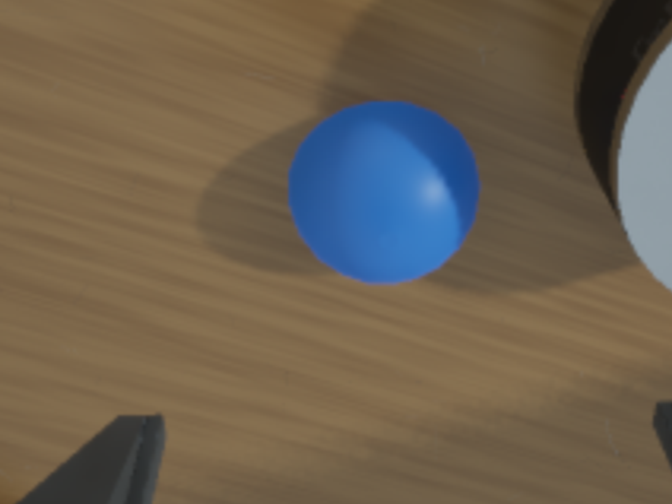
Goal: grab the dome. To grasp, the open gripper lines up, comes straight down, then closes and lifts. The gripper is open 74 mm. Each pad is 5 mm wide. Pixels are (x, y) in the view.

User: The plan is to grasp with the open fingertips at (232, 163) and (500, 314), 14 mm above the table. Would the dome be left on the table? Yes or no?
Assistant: Yes
